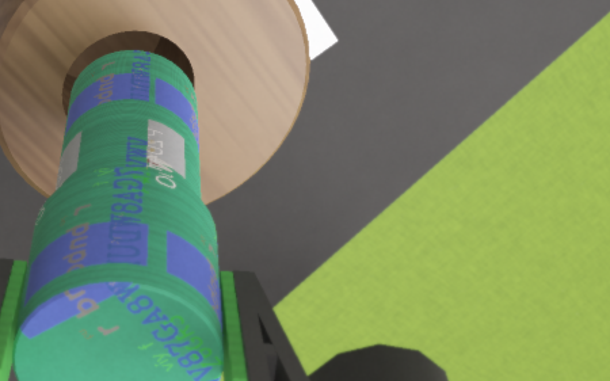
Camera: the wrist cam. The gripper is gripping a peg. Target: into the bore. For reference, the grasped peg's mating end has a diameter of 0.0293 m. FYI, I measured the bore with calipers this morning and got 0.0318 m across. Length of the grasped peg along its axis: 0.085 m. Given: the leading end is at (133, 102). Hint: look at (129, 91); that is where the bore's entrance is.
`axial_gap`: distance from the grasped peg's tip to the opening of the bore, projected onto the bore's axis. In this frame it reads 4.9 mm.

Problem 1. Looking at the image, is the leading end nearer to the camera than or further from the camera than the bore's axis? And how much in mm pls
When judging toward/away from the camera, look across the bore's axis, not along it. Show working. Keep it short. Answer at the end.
Leading end at (133, 102), bore at (129, 91)
Gap along the axis ≈ 4.9 mm
Pushed straight in, it lands at (129, 92)
Its miss has a component of 0.5 px further from the camera
Scale that way ≈ 3.62 px/mm
Offset = 0.5 / 3.62 = 0.1 mm
Answer: further, 0.1 mm
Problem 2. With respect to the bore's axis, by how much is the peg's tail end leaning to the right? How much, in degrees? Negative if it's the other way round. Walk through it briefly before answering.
Leading end at (133, 102)
50 mm back along its center line: (126, 234)
If it were straight, that would be at (187, 233)
The difference has a component of 57.0 px to the left
At about 5.2 px/mm, that's 57.0 / 5.2 = 11.0 mm
Its tail end leans asin(11.0 / 50) = 13° that way, so its leading end points to the right
Answer: -13
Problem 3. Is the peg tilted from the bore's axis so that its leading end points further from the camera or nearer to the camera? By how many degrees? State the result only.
further, 5 deg
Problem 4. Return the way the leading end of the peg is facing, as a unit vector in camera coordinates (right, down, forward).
[-0.04, -0.58, 0.82]
